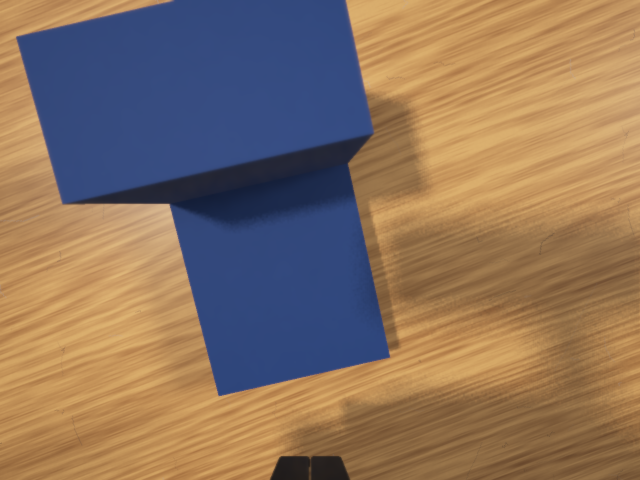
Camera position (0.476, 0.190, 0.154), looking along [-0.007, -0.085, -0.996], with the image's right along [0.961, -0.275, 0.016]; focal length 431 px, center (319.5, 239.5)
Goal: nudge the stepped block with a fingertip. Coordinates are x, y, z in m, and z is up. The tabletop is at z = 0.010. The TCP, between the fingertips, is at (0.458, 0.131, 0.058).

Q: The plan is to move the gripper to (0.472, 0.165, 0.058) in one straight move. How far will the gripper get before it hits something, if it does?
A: All the way
